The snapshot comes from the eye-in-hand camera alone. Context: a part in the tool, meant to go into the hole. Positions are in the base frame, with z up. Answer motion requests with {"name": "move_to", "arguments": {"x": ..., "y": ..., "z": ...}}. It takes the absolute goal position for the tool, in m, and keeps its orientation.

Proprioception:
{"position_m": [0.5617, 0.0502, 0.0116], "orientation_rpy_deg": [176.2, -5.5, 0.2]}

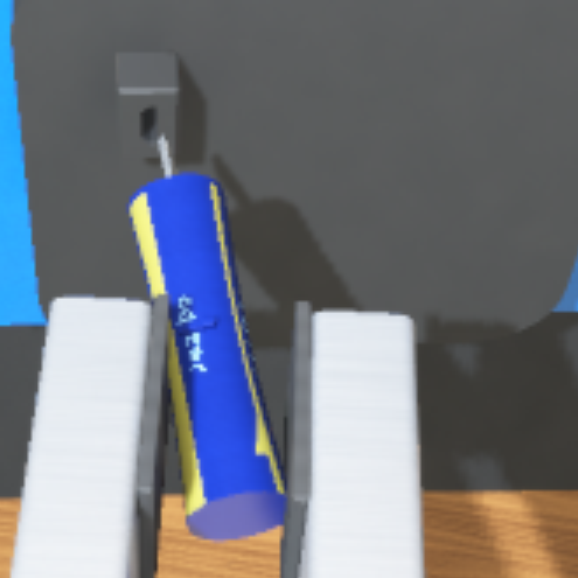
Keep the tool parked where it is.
{"name": "move_to", "arguments": {"x": 0.5617, "y": 0.0502, "z": 0.0116}}
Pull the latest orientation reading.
[176.2, -5.5, 0.2]
